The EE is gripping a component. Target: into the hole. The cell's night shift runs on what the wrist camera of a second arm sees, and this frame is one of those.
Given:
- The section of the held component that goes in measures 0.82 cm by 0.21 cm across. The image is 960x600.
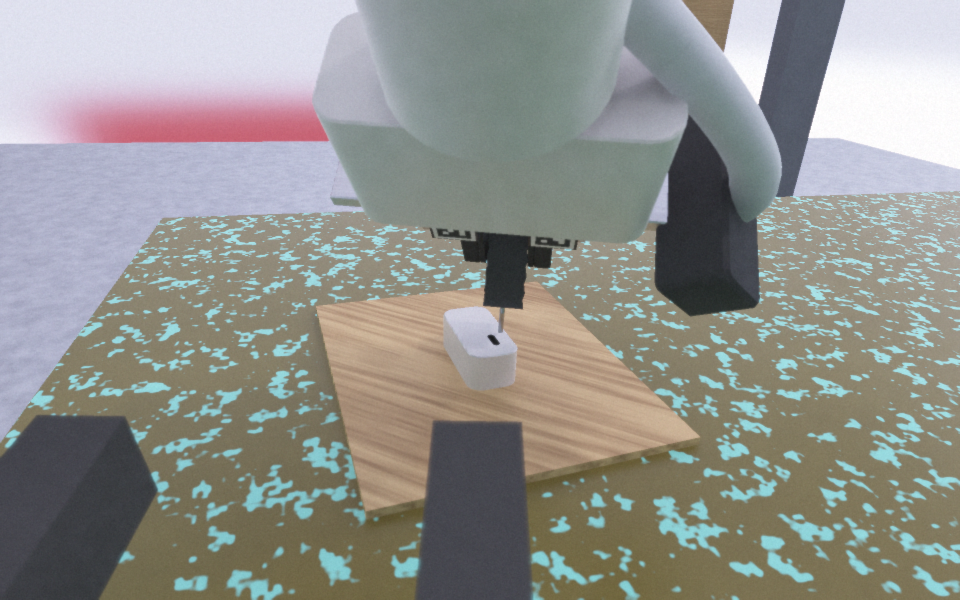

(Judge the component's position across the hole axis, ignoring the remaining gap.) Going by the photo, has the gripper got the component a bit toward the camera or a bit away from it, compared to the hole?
A bit away from the camera, 3 mm.
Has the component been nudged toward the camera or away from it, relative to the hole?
Away from it
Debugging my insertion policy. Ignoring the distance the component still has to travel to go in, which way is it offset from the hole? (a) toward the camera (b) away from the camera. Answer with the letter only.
b
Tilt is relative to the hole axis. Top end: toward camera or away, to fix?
toward
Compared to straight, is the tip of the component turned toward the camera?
Yes
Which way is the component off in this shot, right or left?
It's off to the right.
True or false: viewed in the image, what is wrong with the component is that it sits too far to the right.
True
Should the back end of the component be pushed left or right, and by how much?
Left, 2°
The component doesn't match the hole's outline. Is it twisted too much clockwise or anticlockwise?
clockwise
